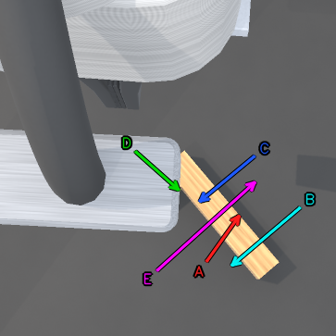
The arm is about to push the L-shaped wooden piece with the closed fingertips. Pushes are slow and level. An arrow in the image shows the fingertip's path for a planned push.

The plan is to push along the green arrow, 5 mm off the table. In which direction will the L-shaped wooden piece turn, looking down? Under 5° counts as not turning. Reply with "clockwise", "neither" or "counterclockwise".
neither
